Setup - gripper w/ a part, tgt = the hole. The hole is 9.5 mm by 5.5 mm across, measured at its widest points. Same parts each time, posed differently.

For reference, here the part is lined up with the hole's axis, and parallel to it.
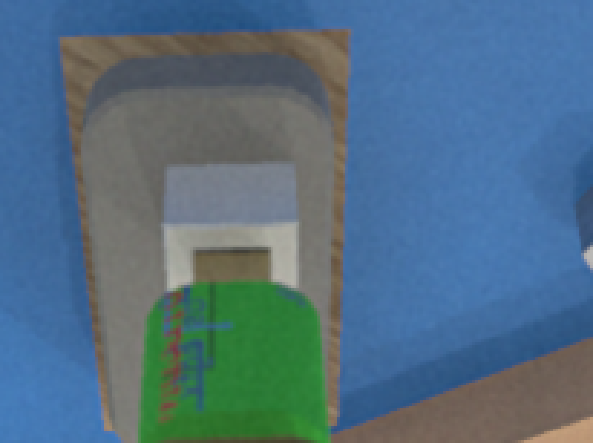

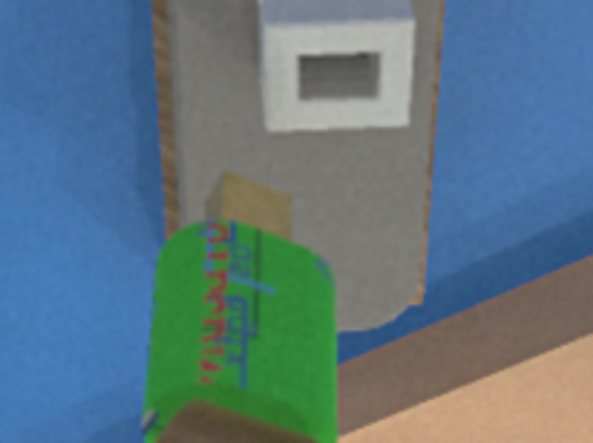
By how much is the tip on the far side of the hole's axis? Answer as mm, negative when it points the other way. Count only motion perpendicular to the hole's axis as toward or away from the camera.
12.5

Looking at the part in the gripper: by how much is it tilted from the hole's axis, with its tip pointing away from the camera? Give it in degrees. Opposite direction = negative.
-13

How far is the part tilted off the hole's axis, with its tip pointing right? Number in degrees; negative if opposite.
5

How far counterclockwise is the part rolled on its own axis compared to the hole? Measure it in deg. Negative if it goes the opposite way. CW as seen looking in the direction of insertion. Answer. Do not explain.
-27

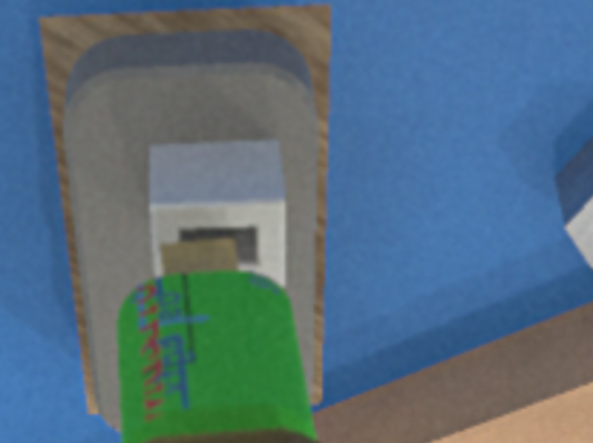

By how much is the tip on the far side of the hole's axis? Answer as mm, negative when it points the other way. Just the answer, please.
0.3

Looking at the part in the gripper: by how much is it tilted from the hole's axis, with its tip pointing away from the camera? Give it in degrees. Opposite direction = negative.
-1

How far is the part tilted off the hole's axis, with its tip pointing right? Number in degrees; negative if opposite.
-2

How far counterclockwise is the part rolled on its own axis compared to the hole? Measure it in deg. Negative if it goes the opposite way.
0

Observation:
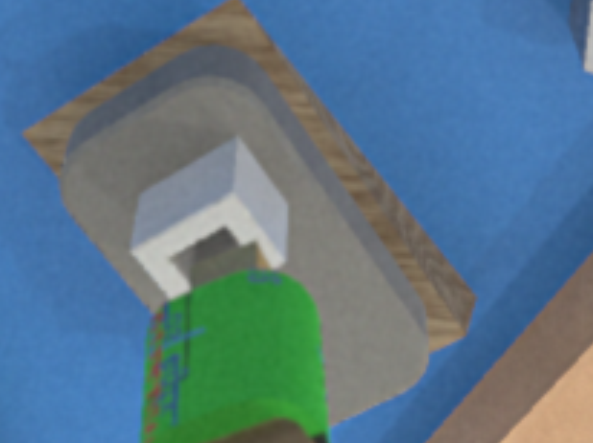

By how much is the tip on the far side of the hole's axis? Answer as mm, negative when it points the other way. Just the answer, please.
-5.9

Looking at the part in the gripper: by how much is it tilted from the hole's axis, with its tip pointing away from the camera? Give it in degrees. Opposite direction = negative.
0

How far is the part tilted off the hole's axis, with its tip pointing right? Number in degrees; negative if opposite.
-3

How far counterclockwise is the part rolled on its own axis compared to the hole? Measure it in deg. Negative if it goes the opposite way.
-9
